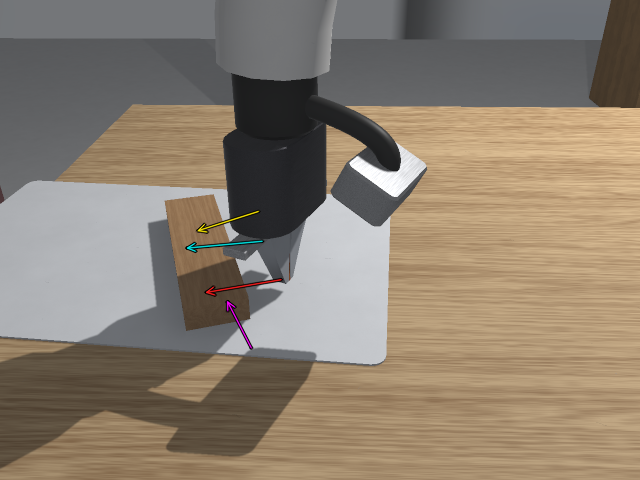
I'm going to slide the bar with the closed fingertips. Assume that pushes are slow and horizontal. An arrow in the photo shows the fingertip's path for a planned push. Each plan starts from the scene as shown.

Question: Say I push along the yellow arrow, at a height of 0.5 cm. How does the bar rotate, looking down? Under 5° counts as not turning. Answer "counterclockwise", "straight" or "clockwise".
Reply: counterclockwise

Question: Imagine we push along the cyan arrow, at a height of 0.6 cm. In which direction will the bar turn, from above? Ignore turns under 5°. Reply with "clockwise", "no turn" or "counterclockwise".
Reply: counterclockwise
